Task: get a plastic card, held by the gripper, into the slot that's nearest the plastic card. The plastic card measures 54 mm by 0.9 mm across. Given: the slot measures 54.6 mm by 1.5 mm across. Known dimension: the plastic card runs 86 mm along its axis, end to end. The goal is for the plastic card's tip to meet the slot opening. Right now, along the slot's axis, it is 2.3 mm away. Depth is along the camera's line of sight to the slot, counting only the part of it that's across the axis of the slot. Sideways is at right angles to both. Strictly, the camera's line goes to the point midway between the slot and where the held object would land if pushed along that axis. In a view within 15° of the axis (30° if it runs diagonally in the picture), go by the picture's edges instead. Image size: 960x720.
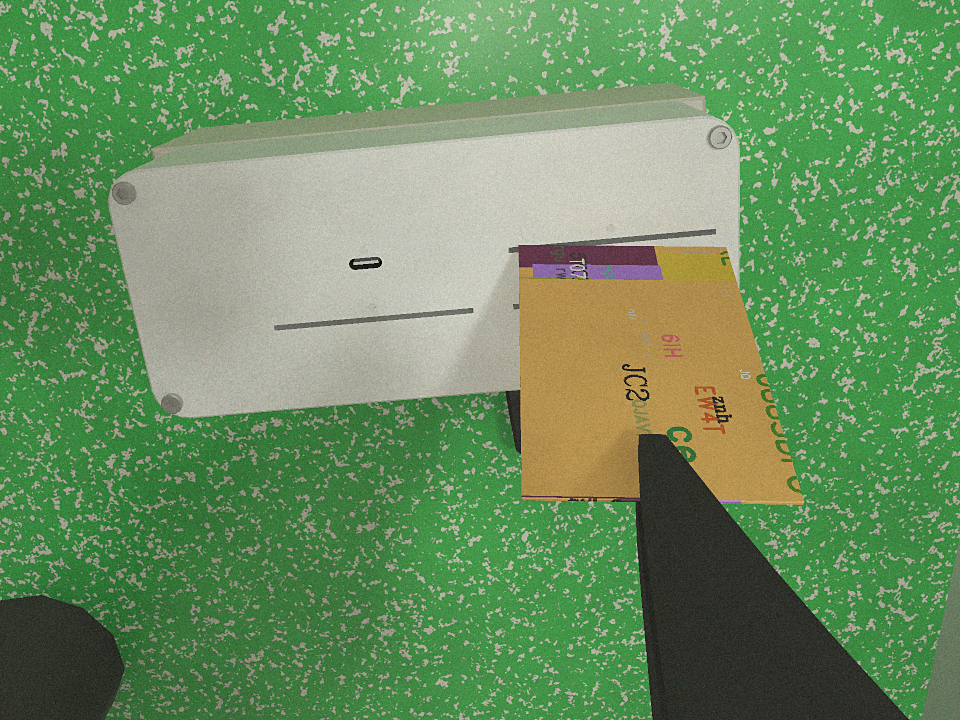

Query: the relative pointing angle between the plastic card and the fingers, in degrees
21
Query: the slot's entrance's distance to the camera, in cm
24.9 cm
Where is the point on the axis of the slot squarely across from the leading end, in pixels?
(613, 243)
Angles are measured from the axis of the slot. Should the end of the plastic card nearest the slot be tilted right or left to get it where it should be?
left
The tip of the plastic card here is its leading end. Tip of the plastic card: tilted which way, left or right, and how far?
12° to the right
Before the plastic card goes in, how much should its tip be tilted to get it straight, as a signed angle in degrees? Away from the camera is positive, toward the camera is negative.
+17°
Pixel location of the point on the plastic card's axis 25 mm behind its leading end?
(631, 305)
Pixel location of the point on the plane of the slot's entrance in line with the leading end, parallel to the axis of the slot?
(620, 244)
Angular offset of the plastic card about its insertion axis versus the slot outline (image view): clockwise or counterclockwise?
clockwise
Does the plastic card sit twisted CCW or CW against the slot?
It sits twisted 5° CW.
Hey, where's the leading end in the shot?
(621, 246)
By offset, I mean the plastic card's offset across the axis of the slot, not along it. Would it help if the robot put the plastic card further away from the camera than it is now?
No
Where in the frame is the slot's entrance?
(611, 241)
